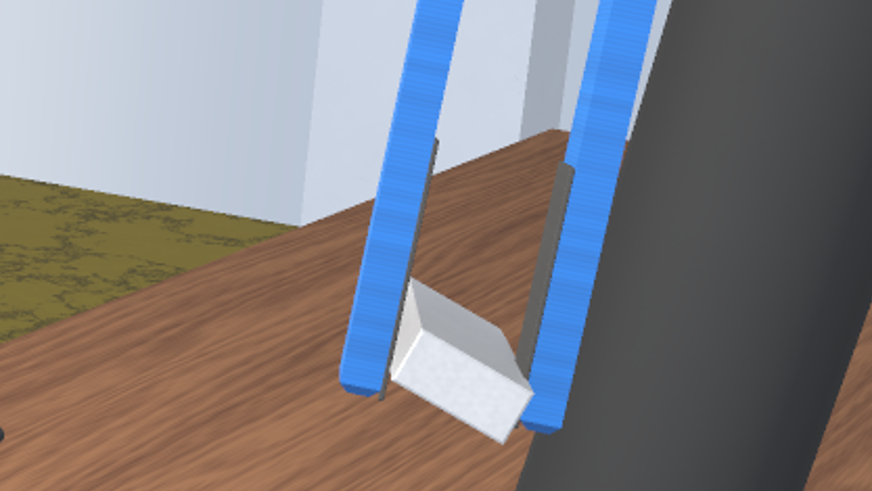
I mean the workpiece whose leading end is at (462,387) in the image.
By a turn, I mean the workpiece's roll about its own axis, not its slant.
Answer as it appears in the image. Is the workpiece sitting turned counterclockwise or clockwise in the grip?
clockwise
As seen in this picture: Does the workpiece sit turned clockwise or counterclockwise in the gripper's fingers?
clockwise
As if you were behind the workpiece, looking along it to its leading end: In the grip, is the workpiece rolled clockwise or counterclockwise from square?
counterclockwise
